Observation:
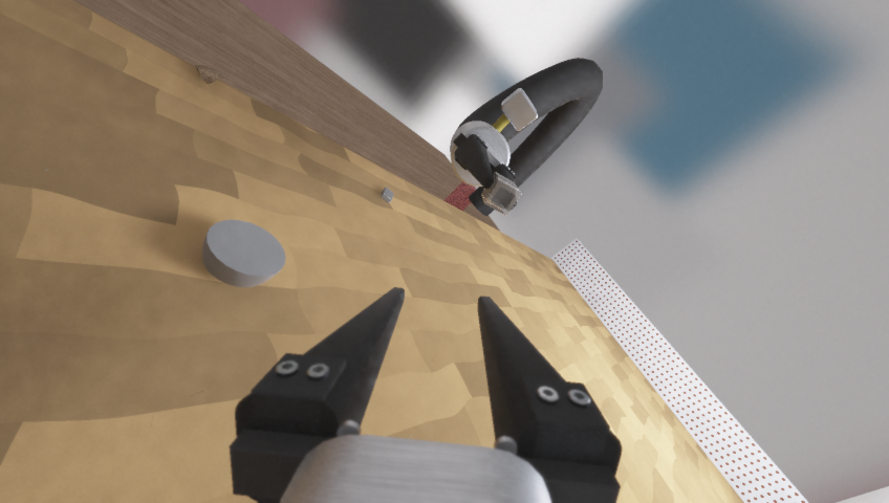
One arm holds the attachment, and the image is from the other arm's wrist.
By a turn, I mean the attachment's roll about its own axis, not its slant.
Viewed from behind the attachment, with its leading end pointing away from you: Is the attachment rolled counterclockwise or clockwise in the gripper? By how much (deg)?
Clockwise, 15 degrees
